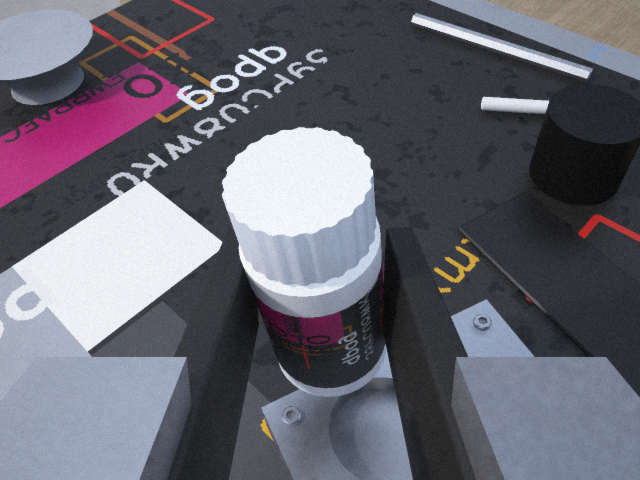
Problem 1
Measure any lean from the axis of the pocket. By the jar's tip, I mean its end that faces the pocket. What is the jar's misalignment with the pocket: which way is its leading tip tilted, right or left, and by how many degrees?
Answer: Right, 3 degrees

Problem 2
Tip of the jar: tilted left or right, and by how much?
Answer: Right by 3°

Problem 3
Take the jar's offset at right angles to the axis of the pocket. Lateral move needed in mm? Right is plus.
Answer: 11.5 mm

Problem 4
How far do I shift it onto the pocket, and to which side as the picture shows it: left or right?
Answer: 11.5 mm to the right

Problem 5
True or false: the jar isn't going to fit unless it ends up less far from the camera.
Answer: True
